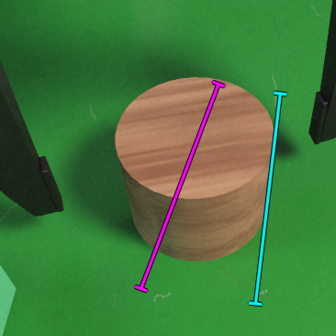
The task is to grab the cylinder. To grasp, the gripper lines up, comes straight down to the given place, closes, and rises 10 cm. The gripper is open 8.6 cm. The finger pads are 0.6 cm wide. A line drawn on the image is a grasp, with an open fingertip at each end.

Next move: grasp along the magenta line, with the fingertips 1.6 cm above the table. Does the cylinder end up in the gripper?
Yes
